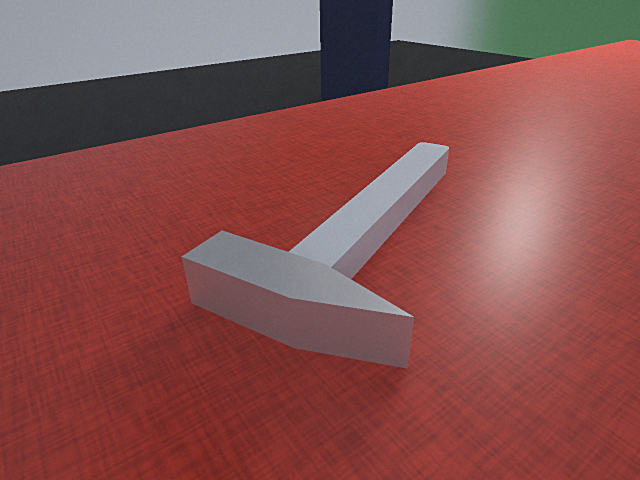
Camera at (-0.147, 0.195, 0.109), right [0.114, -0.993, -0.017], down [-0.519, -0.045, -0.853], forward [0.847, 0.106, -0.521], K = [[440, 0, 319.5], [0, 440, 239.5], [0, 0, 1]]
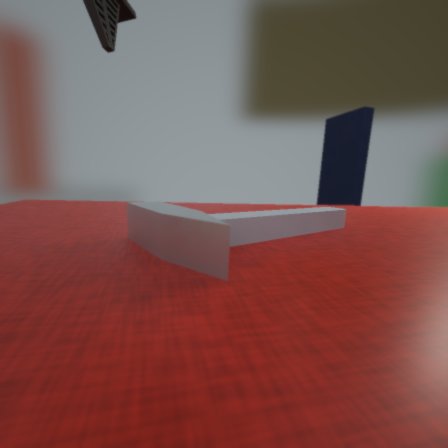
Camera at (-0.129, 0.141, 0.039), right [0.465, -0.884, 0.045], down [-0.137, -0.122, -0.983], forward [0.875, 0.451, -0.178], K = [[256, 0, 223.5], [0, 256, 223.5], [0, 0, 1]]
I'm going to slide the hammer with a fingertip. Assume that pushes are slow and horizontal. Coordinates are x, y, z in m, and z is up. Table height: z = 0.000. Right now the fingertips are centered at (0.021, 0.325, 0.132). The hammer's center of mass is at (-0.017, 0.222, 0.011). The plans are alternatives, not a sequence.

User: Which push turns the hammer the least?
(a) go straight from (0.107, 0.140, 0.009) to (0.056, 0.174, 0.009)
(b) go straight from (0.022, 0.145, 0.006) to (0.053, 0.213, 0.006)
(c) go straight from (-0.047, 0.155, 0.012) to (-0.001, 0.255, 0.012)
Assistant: (a)

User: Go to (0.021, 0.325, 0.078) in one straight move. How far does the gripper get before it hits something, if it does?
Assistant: All the way
